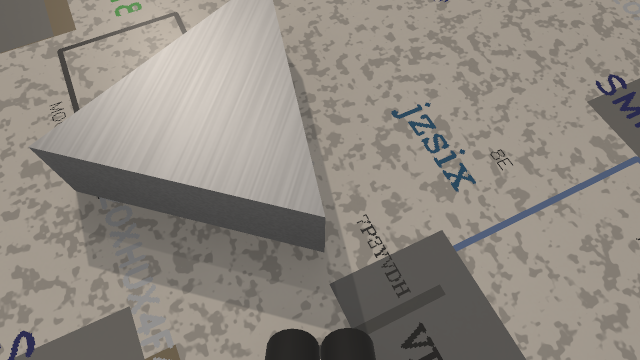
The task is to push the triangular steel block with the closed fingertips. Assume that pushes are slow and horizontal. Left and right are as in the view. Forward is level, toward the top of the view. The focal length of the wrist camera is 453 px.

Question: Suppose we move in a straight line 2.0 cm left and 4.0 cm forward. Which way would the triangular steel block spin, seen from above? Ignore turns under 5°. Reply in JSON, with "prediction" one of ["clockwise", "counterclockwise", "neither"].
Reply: {"prediction": "counterclockwise"}

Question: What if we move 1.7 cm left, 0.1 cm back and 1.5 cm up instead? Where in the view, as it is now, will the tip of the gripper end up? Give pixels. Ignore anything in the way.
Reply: (222, 344)

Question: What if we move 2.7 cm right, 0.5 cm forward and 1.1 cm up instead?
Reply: (463, 311)
